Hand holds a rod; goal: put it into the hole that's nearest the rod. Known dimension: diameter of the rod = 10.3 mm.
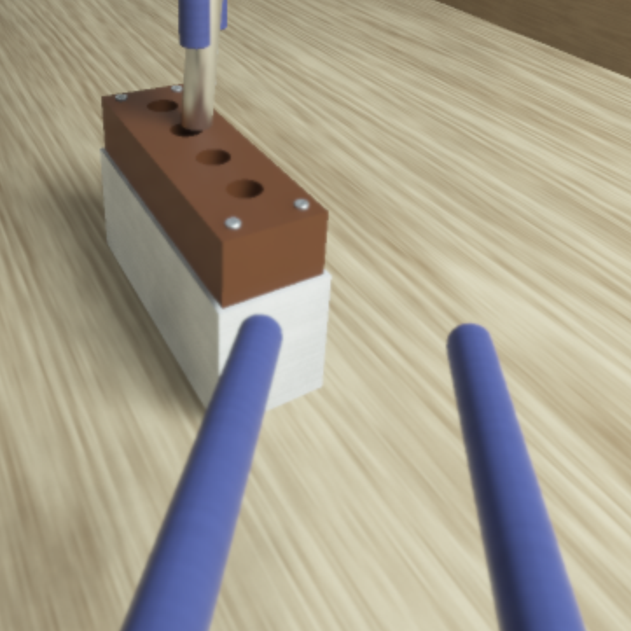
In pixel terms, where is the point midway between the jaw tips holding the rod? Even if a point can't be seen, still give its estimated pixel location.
[204, 35]
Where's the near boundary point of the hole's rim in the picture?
[186, 136]
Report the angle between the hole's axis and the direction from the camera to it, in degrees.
64.2
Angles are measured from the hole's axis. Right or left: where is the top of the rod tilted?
right
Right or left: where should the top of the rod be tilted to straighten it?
left
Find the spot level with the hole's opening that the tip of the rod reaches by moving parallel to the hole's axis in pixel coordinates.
[196, 125]
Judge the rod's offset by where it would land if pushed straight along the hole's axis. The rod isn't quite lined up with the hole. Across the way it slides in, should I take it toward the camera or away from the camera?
toward
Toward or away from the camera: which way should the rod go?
Toward the camera
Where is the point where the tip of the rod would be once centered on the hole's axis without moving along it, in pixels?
[186, 128]
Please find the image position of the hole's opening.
[186, 129]
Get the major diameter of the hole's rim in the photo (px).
33
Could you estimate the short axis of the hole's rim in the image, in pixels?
14
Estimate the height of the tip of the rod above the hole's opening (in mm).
0.6
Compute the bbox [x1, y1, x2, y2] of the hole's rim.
[169, 122, 203, 136]
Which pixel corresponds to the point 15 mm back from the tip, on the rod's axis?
[199, 82]
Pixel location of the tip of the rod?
[196, 123]
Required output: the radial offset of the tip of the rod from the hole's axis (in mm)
4.6
